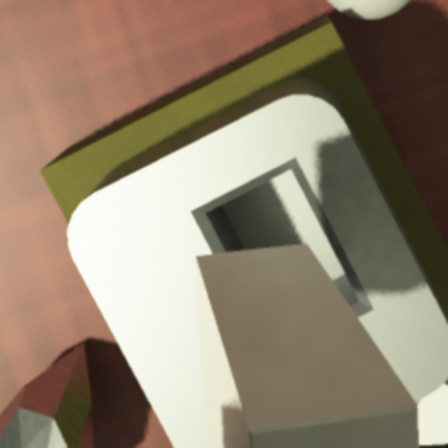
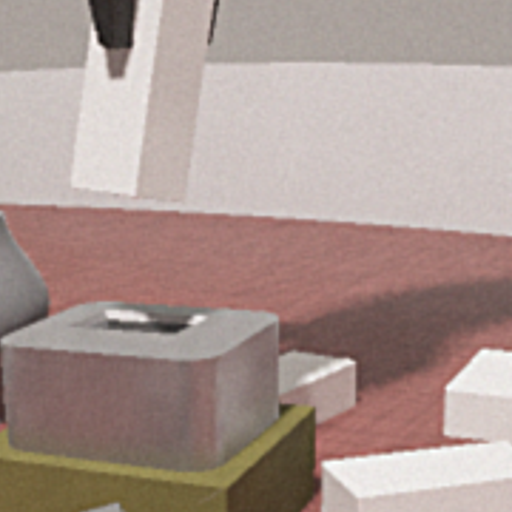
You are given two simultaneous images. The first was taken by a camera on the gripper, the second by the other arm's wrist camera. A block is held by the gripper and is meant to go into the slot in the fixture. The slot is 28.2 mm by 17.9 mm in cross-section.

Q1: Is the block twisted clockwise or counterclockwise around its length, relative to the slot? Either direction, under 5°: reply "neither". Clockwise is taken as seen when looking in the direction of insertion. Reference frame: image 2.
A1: Clockwise
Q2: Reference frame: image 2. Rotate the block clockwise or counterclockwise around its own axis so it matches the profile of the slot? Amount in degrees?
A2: Counterclockwise, 24°
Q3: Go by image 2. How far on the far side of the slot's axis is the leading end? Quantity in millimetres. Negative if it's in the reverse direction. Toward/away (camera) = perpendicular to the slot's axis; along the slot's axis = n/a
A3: -3.6
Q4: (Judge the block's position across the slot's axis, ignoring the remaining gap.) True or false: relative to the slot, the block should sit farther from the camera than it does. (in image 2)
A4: True
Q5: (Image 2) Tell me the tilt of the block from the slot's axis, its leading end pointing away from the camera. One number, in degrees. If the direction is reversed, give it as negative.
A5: -5
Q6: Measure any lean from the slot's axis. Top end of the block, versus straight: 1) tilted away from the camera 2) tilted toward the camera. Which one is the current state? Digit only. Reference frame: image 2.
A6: 1
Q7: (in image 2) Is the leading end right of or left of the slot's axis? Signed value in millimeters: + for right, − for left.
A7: -2.0
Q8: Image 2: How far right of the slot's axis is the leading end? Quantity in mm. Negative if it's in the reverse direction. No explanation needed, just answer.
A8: -2.0
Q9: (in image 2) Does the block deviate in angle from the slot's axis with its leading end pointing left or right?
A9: Left
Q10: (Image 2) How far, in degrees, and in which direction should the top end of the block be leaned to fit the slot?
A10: 9° to the left
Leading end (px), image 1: (255, 336)
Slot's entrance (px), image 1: (282, 260)
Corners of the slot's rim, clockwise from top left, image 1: (204, 215), (290, 171), (359, 304), (274, 348)
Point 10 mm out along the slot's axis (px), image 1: (281, 276)
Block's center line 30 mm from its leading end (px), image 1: (290, 424)
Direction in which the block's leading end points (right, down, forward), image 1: [-0.22, -0.07, 0.97]
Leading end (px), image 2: (126, 195)
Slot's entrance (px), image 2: (138, 321)
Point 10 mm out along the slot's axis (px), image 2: (136, 285)
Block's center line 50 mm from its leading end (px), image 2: (152, 8)
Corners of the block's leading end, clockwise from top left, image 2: (70, 188), (119, 192), (185, 202), (134, 197)
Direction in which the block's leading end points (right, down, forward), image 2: [-0.14, 0.96, 0.23]
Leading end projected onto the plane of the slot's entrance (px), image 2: (131, 324)
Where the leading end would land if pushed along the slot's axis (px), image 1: (262, 270)
